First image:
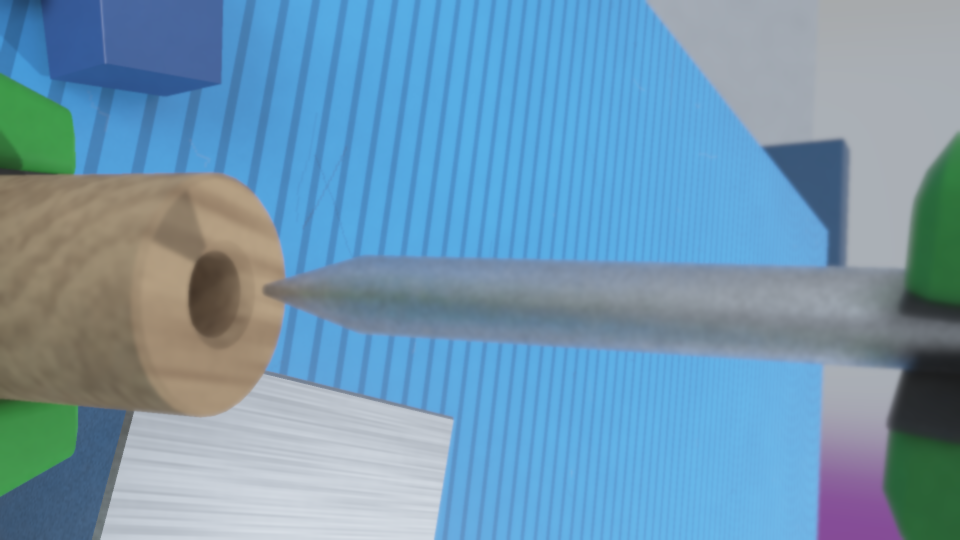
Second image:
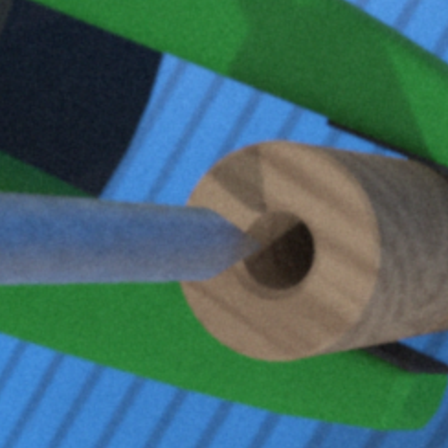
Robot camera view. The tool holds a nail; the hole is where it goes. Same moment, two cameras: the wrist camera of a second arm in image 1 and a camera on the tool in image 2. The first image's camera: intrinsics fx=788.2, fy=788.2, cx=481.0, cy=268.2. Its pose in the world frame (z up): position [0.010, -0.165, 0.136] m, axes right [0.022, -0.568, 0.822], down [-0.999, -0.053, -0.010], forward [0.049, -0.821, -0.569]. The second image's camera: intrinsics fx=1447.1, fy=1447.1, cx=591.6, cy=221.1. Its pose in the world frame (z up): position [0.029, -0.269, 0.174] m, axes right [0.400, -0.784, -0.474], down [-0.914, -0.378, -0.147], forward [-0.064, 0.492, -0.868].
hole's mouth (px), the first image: (223, 294)
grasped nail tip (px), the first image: (265, 289)
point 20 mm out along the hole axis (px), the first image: (510, 305)
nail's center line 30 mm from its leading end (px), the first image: (744, 311)
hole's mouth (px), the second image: (273, 250)
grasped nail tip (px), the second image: (255, 245)
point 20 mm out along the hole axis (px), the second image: (127, 253)
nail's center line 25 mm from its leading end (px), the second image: (24, 239)
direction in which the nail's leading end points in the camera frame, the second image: [0.28, 0.03, 0.96]
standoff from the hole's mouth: 3.3 mm
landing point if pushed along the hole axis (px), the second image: (275, 245)
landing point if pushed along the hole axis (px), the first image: (223, 288)
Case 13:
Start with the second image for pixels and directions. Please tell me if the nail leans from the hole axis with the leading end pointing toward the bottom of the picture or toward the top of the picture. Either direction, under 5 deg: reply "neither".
neither
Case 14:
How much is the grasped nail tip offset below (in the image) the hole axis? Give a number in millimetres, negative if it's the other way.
-0.4
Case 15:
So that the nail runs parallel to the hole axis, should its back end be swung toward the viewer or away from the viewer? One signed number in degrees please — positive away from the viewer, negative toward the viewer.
-3
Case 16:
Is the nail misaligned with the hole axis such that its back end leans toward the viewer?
no
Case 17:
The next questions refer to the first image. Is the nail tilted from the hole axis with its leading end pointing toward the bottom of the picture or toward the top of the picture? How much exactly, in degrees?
0 deg
